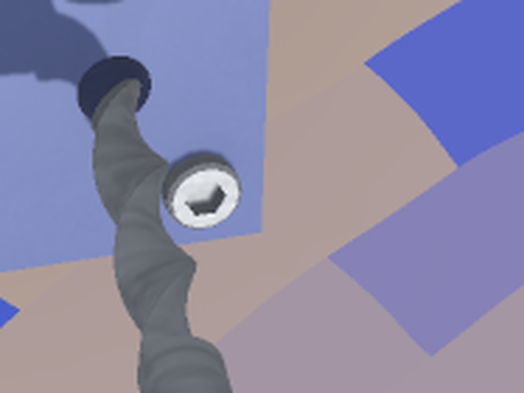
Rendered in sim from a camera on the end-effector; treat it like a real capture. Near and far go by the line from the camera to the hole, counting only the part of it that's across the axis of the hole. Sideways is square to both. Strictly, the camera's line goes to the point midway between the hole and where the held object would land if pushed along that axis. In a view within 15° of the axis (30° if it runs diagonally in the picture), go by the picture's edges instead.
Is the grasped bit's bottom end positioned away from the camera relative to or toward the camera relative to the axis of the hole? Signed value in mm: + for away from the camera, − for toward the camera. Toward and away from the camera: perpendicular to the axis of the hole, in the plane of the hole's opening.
0.6
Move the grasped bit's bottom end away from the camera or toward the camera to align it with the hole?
toward
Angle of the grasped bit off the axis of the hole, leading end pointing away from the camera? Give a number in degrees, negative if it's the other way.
5
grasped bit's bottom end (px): [115, 106]
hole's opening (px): [113, 89]
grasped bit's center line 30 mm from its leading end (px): [164, 306]
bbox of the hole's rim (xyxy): [76, 55, 150, 123]
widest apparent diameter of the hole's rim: 78 px
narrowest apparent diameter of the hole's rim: 64 px
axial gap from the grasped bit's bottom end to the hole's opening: 1.3 mm
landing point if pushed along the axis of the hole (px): [111, 98]
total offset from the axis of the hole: 0.8 mm
